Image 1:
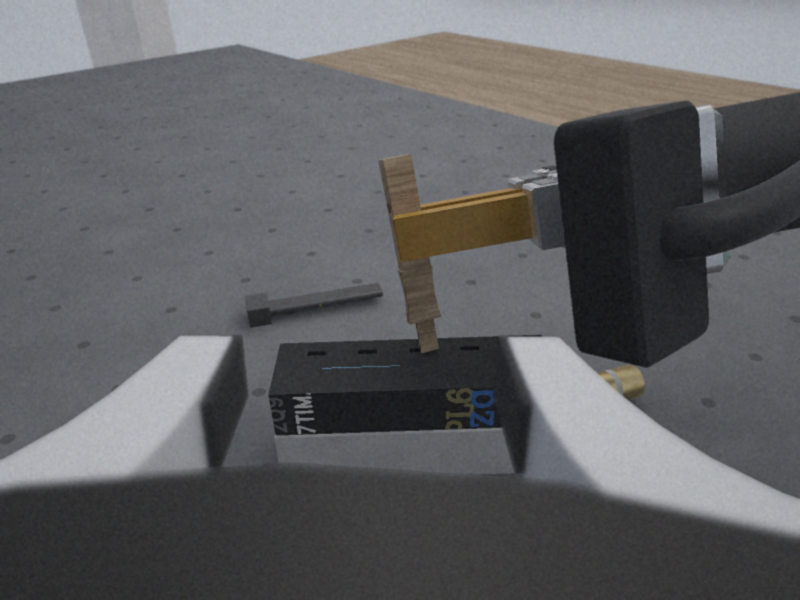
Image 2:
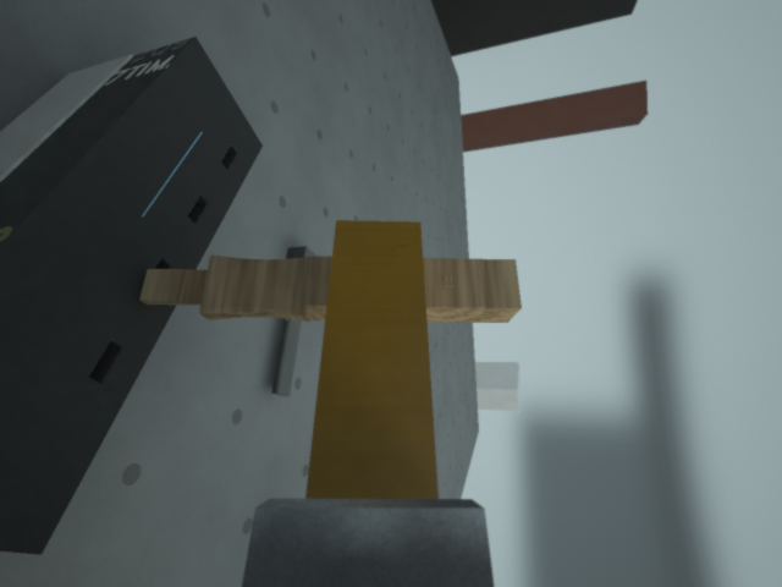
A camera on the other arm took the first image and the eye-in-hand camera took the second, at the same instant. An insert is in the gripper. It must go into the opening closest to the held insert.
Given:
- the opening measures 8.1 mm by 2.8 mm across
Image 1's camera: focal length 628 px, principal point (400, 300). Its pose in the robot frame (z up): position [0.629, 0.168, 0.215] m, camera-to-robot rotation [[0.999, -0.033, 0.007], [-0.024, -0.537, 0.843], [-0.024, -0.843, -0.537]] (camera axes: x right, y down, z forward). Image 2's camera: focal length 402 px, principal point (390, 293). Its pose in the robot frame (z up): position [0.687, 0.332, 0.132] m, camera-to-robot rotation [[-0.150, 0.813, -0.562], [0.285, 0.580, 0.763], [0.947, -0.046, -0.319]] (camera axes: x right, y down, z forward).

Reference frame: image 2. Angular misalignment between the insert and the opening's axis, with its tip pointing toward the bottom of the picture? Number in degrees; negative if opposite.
-5
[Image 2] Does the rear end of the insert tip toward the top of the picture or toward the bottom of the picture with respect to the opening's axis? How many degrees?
5° down
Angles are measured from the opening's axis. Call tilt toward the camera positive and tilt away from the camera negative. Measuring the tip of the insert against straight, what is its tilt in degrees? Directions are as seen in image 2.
+20°
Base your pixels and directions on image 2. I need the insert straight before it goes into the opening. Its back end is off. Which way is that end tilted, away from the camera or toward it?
Away from the camera.
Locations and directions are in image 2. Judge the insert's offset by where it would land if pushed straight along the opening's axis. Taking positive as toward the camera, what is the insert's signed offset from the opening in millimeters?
+4.3 mm
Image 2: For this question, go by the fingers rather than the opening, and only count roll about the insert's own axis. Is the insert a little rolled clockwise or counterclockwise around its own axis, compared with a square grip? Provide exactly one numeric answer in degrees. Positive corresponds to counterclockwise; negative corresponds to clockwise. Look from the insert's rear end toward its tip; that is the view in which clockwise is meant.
14
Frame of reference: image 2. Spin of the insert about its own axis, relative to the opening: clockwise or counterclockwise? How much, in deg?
14° counterclockwise
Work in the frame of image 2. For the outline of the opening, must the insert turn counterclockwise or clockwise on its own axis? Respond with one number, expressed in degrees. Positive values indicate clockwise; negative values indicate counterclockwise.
14
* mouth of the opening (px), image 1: (418, 349)
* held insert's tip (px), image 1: (429, 350)
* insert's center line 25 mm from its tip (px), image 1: (419, 294)
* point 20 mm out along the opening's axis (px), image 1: (418, 311)
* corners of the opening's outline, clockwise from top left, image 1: (409, 347), (428, 347), (428, 351), (409, 351)
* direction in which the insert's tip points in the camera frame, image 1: [0.18, 0.95, 0.24]
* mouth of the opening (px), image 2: (158, 275)
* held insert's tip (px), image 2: (146, 286)
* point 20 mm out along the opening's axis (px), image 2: (228, 269)
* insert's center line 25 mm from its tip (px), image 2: (258, 288)
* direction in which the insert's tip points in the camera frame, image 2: [-1.00, -0.02, -0.03]
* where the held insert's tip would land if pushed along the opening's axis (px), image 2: (143, 286)
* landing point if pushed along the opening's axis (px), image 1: (429, 351)
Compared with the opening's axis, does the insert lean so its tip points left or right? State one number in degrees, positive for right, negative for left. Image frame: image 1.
10
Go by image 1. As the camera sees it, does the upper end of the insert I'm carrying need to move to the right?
Yes
